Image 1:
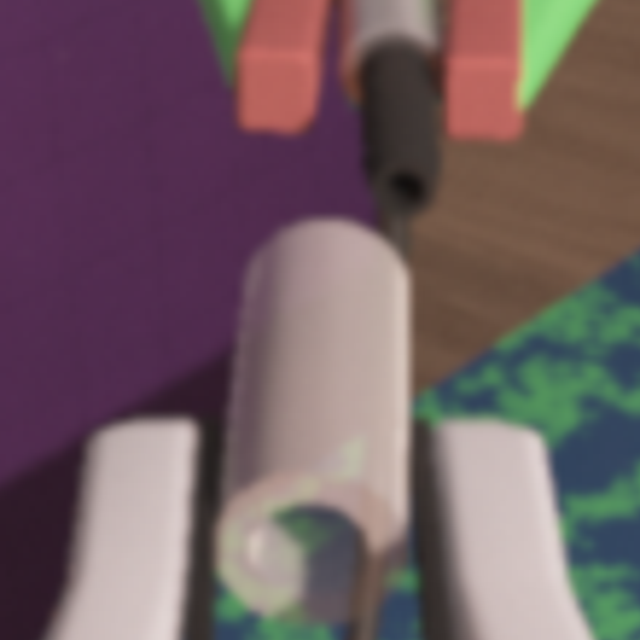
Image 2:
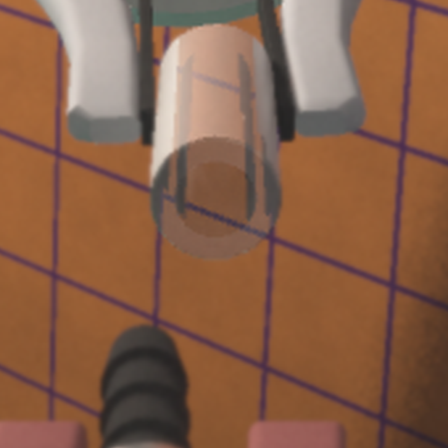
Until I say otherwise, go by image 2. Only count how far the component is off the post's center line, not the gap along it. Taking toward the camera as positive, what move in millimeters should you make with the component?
-3 mm
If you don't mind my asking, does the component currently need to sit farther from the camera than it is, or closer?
farther
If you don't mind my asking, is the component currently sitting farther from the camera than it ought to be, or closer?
closer
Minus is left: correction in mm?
-7 mm
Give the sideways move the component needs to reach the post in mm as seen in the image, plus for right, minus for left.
-7 mm
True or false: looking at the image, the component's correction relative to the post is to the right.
False
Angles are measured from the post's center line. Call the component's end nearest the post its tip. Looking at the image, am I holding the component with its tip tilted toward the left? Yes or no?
Yes
